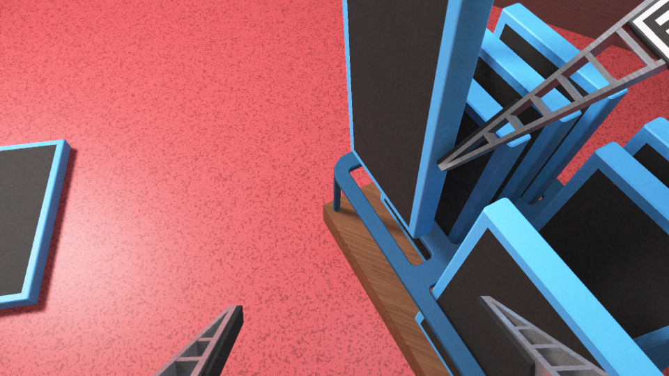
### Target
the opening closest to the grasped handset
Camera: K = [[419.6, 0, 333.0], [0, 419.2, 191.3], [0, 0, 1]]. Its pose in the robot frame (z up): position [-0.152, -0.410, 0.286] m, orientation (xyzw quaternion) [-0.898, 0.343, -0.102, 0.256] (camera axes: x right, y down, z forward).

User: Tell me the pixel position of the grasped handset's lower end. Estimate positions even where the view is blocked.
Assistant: (388,186)

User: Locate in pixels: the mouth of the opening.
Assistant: (388,210)

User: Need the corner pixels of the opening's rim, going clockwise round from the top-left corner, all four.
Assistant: (347,169), (367,161), (434,255), (413,267)

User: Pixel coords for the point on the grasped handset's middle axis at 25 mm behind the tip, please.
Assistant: (390,159)

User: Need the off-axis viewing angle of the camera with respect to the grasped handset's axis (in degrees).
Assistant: 33

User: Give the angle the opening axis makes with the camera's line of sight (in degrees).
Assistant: 30

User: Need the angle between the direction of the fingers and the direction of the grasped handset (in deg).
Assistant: 43

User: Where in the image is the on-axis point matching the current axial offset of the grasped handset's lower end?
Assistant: (391,197)

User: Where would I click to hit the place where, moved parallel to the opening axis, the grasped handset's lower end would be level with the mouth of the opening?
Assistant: (385,200)

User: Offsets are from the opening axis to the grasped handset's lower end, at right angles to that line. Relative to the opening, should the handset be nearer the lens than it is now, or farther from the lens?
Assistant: Nearer

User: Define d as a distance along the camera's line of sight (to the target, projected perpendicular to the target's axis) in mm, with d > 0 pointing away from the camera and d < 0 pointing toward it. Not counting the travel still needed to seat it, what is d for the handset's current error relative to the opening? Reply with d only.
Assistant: 6.1

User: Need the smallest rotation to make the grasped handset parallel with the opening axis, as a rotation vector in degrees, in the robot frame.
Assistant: [3, 3, 0]

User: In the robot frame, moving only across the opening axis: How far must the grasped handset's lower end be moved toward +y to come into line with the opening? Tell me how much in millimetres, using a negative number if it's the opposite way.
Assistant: -5.9

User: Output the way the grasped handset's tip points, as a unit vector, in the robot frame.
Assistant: [0.05, -0.06, -1.00]

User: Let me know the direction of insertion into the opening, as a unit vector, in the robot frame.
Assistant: [0.00, 0.00, -1.00]

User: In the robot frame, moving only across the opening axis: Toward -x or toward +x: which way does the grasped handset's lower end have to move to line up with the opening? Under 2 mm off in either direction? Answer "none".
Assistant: -x

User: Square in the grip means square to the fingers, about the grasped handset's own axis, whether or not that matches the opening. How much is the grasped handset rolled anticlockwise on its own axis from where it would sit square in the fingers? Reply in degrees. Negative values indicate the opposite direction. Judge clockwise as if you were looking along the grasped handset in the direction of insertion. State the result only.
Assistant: 1

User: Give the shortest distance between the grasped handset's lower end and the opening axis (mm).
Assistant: 6.8
